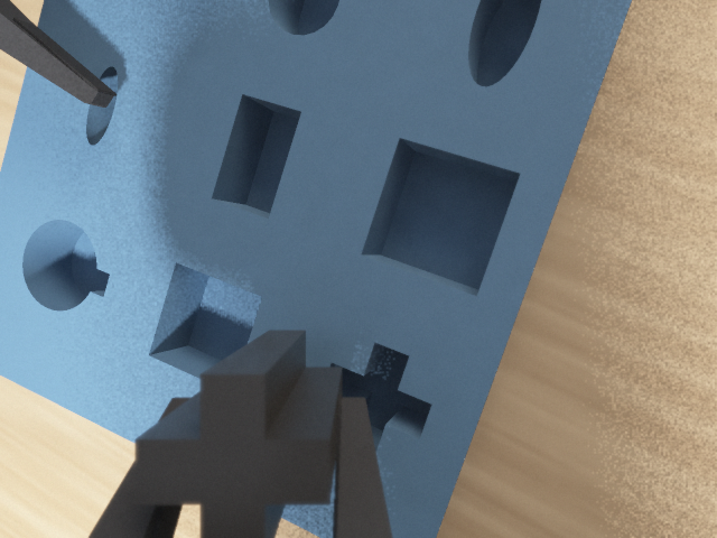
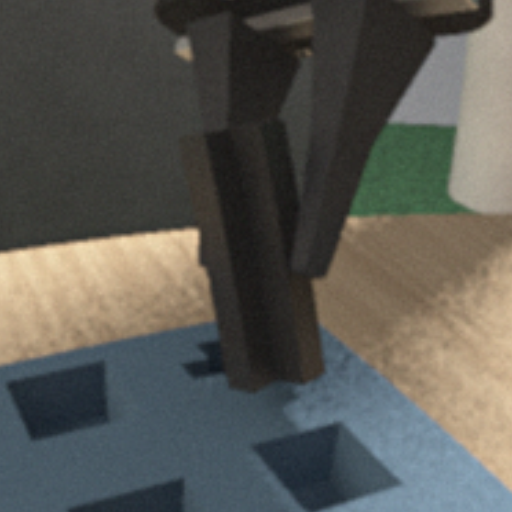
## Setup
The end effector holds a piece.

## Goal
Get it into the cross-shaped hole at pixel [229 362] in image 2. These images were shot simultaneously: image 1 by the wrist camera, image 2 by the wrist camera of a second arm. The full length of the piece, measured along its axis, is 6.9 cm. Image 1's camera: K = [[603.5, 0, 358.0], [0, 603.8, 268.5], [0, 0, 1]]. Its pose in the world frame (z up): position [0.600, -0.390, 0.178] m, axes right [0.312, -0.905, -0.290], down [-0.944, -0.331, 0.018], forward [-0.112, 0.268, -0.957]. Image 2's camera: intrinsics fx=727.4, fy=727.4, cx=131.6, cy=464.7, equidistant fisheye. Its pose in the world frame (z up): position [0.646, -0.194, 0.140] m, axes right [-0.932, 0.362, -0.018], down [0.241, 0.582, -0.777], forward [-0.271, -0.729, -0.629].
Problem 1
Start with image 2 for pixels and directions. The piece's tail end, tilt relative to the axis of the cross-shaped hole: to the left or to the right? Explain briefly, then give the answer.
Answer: Tip at (275, 371)
50 mm back along its center line: (244, 196)
If it were straight, that would be at (291, 202)
The difference has a component of 47.0 px to the left
At about 3.92 px/mm, that's 47.0 / 3.92 = 12.0 mm
Its tail end leans asin(12.0 / 50) = 14° that way, so its tip points to the right
So: Left

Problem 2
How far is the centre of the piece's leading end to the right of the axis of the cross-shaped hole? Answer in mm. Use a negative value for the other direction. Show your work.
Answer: Tip at (275, 371), cross-shaped hole at (229, 362)
Gap along the axis ≈ 8.4 mm
Pushed straight in, it lands at (272, 396)
Its miss has a component of 45.8 px to the right
Scale that way ≈ 3.34 px/mm
Offset = 45.8 / 3.34 = 13.7 mm
So: 13.7

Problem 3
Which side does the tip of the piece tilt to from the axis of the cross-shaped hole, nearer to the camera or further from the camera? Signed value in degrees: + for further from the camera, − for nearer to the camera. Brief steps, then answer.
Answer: If it were straight, the piece would be seen about 59° from end-on
It's seen about 69° from end-on
Its tail end leans 69 - 59 = 10° further from the camera, so its tip points nearer to the camera
So: -10

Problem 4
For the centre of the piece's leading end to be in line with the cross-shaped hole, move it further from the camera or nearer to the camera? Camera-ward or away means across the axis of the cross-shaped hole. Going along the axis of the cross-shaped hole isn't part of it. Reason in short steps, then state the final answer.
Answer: Image 2: tip at (275, 371), cross-shaped hole at (229, 362)
Image 1: tip at (287, 385), cross-shaped hole at (374, 400)
Let g be the gap along the axis, d the offset away from image 2's camera, and s the offset to the right in image 2
s ≈ 13.7 mm
In image 2 it looks -1.6 mm out along the axis: 0.86 g + 0.51 d - 0.02 s = -1.6
In image 1 it looks -17.4 mm across the axis (down is positive): 1.0 d - 0.04 s = -17.4
Solving: g = 8.5 mm, d = -16.9 mm
So: Further

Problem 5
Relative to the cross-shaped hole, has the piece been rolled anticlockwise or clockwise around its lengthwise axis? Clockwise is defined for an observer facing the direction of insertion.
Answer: Anticlockwise

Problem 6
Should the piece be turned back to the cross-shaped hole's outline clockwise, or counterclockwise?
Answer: clockwise
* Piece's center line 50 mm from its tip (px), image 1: (254, 437)
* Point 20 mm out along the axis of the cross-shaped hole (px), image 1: (351, 419)
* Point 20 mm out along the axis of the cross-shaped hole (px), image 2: (233, 304)
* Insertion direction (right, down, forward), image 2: [0.02, 0.78, 0.63]
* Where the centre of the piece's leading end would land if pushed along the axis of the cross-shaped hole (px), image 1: (299, 379)
